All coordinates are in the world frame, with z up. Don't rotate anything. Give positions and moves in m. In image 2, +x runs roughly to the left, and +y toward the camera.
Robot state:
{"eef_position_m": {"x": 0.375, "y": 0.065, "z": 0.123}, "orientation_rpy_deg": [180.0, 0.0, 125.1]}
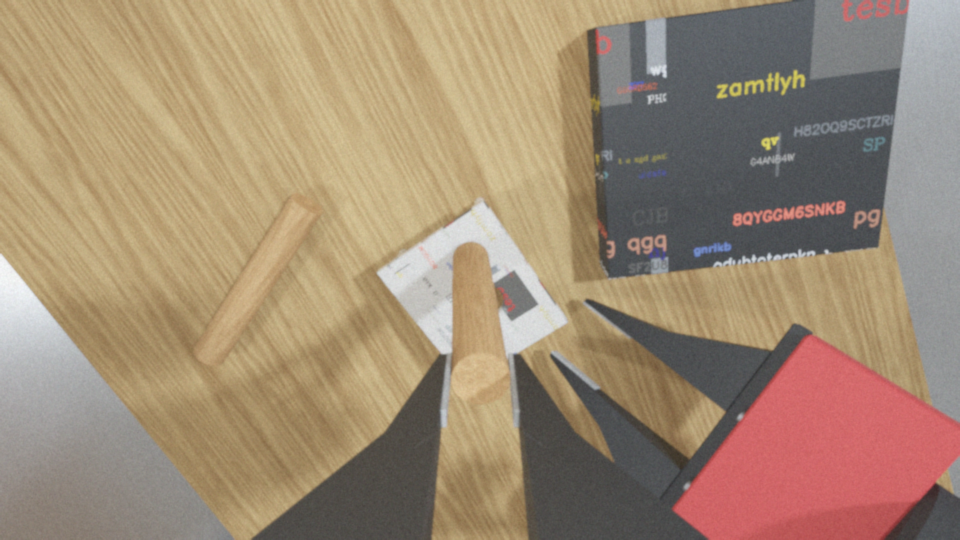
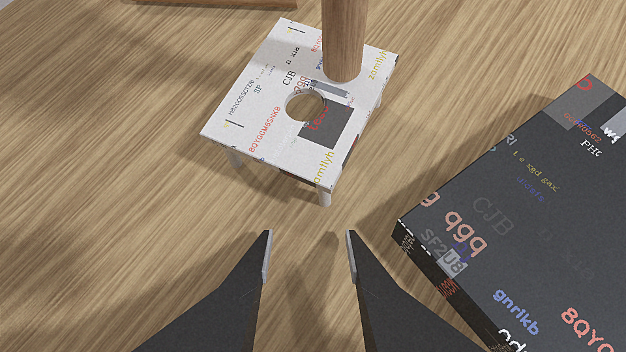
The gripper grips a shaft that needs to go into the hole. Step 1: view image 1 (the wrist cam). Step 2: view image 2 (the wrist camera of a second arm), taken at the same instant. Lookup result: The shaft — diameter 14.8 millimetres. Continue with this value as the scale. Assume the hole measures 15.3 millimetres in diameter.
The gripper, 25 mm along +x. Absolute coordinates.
{"x": 0.400, "y": 0.065, "z": 0.123}
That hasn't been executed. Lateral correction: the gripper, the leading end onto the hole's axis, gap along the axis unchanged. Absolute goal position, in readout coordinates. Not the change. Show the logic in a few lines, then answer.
Now at {"x": 0.375, "y": 0.065, "z": 0.123}
Move by {"x": 0.013, "y": 0.016, "z": 0.000}
x: 0.375 + 0.013 = 0.388
y: 0.065 + 0.016 = 0.081
z: 0.123 + 0.000 = 0.123
Final answer: {"x": 0.388, "y": 0.081, "z": 0.123}
